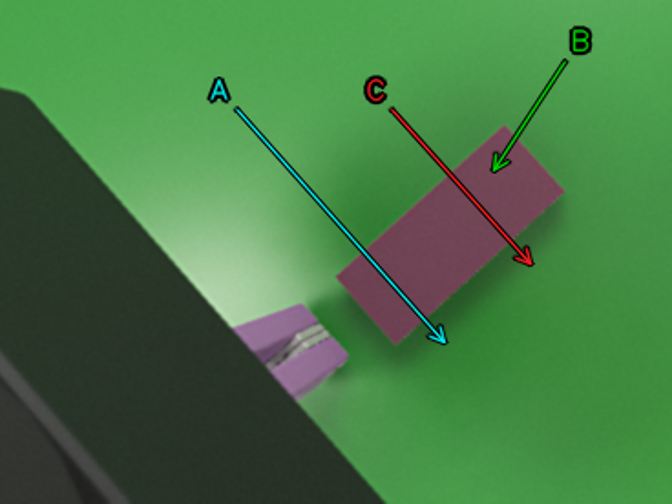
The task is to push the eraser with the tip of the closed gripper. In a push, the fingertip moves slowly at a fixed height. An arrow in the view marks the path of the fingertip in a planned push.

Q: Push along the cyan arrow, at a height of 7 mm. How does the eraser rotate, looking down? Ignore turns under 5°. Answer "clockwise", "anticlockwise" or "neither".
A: anticlockwise
